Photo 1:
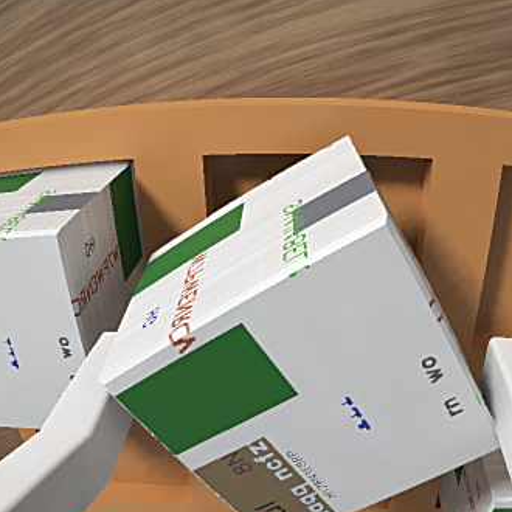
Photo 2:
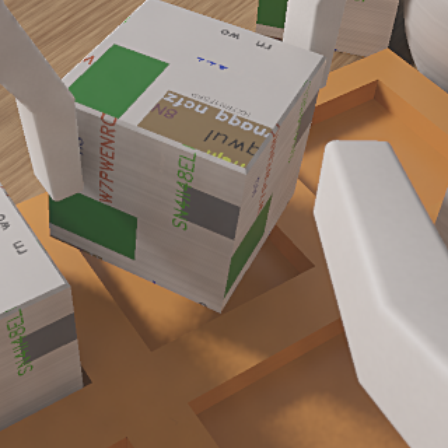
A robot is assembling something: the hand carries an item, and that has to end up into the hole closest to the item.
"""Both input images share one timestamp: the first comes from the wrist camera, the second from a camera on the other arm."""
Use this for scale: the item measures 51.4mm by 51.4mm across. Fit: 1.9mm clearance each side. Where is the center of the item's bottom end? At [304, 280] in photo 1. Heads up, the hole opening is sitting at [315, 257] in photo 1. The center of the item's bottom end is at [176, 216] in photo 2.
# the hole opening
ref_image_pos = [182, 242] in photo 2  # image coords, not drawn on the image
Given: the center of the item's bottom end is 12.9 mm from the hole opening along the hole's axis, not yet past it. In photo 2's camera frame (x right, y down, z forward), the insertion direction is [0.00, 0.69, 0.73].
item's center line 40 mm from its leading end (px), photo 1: [313, 384]
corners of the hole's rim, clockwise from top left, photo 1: [202, 154], [432, 158], [411, 347], [218, 344]
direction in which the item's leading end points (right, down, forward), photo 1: [-0.10, -0.60, 0.79]
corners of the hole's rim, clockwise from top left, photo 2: [56, 219], [208, 153], [315, 266], [151, 352]
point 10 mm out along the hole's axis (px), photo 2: [183, 219]
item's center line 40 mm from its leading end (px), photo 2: [188, 104]
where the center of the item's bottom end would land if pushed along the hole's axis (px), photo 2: [175, 245]
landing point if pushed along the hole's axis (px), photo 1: [306, 257]
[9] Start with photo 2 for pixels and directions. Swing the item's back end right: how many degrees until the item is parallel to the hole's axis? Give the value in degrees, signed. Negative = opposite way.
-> -4
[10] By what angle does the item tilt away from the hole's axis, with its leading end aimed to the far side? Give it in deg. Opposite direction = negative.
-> -3
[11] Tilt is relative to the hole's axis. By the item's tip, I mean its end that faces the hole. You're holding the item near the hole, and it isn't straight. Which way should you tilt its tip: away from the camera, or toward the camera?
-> away
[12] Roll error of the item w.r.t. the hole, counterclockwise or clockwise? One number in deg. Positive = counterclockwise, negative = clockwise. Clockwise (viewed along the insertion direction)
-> 31
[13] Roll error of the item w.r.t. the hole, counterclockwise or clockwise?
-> counterclockwise
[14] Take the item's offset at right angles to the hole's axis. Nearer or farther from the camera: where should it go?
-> farther
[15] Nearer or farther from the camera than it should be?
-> nearer
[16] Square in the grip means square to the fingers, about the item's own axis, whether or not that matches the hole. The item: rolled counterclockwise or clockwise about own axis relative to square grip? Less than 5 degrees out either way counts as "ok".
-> counterclockwise
